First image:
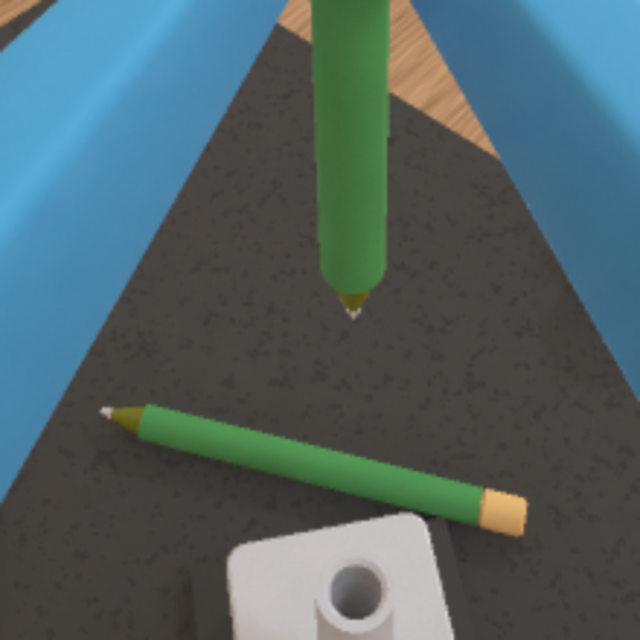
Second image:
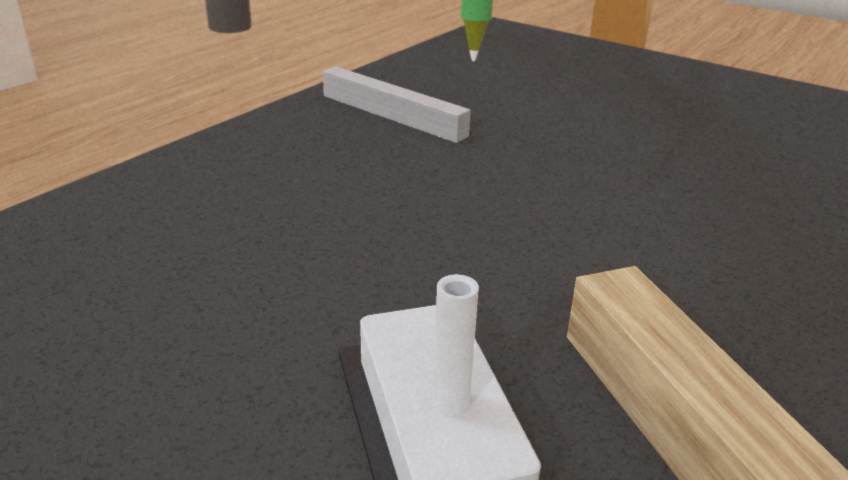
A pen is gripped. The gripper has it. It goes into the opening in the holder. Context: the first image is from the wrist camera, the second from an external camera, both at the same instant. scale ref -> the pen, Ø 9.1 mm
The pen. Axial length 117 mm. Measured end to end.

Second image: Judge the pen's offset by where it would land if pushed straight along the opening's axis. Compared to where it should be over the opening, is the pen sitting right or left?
right
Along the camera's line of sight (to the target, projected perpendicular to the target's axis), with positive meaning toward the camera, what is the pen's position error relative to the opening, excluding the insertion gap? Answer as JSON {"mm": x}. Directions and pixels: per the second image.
{"mm": 0.8}
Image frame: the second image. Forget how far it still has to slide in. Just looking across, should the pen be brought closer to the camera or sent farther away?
farther away
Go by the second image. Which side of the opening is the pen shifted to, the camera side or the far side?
The camera side, 0.8 mm.
